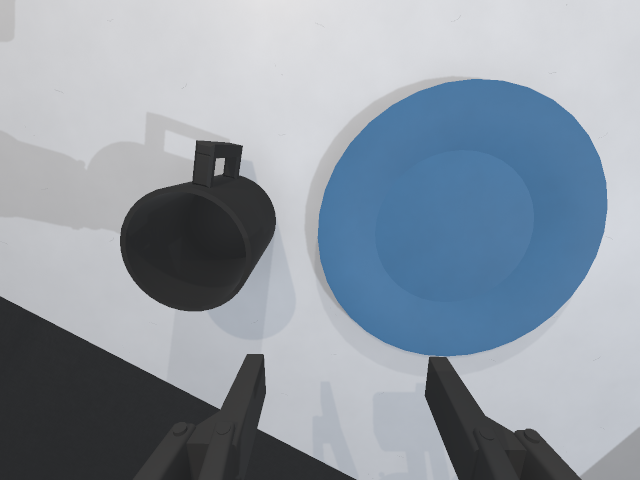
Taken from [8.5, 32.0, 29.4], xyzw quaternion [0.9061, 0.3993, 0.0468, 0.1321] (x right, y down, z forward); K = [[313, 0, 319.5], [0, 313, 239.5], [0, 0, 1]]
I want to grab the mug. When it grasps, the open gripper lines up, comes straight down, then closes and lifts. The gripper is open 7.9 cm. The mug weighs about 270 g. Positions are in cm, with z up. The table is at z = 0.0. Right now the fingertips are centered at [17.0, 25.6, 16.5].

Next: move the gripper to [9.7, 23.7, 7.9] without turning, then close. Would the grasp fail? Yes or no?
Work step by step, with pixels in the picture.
Open fingertips: [198, 243] and [307, 244]
Their height above the table: 7.9 cm
Way in: clear.
The fingers overlap it by 2.3 cm from their tips.
Width at the pads: 0.5 cm
Once gripped, the pads press on it about 5° from head-on.
Weight: about 270 g
Center of mass: [217, 223], 4.0 cm horizontally from the middle of where it's gripped
The pads can hold that.
Answer: No

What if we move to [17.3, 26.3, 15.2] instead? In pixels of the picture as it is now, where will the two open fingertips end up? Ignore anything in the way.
[282, 354] and [433, 356]

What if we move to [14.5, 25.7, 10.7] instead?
[256, 289] and [377, 290]

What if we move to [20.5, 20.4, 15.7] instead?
[248, 456] and [387, 459]

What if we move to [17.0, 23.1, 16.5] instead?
[231, 401] and [387, 404]
